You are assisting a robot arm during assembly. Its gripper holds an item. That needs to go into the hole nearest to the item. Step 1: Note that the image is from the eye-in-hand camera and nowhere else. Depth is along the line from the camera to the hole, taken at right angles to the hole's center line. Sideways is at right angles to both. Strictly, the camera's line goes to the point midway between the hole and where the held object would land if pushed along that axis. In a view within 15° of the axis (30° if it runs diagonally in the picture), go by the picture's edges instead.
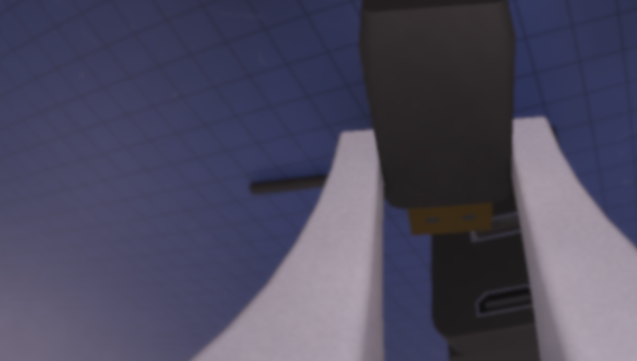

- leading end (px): (451, 223)
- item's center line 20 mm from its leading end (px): (444, 143)
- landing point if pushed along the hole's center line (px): (504, 312)
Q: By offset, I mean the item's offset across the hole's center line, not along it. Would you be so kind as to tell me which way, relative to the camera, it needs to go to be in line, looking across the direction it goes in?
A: Away from the camera
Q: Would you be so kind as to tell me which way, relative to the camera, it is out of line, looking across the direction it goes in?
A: Toward the camera
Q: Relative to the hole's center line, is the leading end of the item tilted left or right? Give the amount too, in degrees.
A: 15° left
